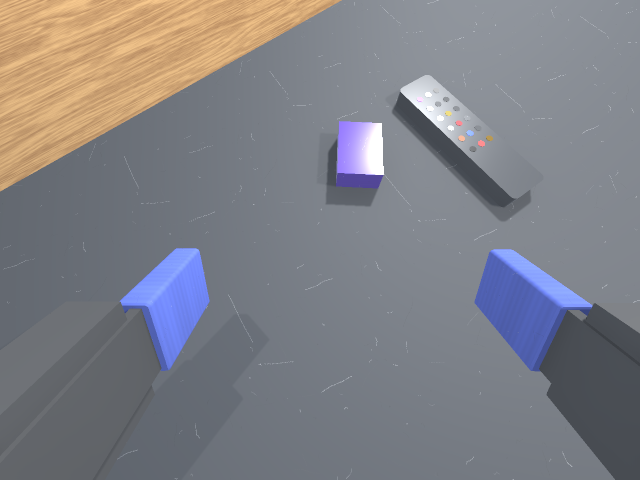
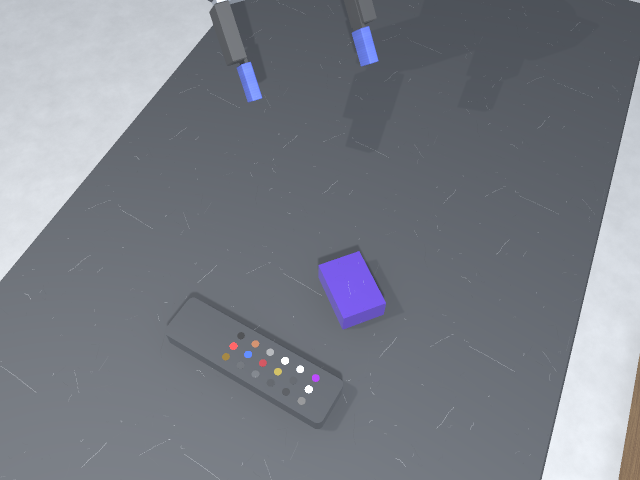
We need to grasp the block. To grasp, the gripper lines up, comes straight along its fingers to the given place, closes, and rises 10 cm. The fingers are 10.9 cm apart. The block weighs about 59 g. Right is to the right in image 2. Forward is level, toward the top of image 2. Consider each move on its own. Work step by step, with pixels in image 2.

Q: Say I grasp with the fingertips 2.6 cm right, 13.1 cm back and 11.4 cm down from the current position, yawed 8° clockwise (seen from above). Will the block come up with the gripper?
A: Open fingertips: (286, 277) and (392, 250)
Their height above the table: 2.4 cm
Way in: clear.
The fingers overlap it by 0.6 cm from their tips.
Width at the pads: 4.3 cm
Once gripped, the pads press on it about 5° from head-on.
Weight: about 59 g
Center of mass: (351, 289)
The pads can hold that.
Answer: Yes.

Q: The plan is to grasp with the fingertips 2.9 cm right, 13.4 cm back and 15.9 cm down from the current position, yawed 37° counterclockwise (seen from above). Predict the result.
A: Open fingertips: (316, 330) and (364, 249)
Their height above the table: -2.2 cm
Way in: a finger hits the table at (281, 305).
Answer: A finger hits the table on the way in.

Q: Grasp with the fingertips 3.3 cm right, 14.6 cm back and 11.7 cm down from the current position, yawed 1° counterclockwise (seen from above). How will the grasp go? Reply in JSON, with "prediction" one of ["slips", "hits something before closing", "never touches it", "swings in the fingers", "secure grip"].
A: Open fingertips: (296, 300) and (396, 257)
Their height above the table: 2.0 cm
Way in: clear.
The fingers overlap it by 1.6 cm from their tips.
Width at the pads: 4.4 cm
Once gripped, the pads press on it head-on.
Weight: about 59 g
Center of mass: (351, 289)
The pads can hold that.
Answer: {"prediction": "secure grip"}

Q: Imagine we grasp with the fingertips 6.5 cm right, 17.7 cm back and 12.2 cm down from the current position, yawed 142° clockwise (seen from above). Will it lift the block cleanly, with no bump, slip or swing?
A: Open fingertips: (356, 357) and (404, 265)
Their height above the table: 1.5 cm
Way in: clear.
The fingers overlap it by 0.7 cm from their tips.
They meet a corner or a slope.
That's too steep for friction to hold.
Answer: No

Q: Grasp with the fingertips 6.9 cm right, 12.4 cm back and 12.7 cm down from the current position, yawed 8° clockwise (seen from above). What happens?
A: Open fingertips: (330, 277) and (432, 250)
Their height above the table: 1.1 cm
Way in: a finger hits the block at (327, 262).
Answer: A finger hits the block on the way in.

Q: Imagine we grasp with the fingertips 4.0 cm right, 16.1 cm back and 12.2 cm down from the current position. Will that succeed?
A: Open fingertips: (303, 315) and (404, 273)
Their height above the table: 1.6 cm
Way in: clear.
The fingers overlap it by 2.3 cm from their tips.
Width at the pads: 4.4 cm
Once gripped, the pads press on it head-on.
Weight: about 59 g
Center of mass: (351, 289)
The pads can hold that.
Answer: Yes.
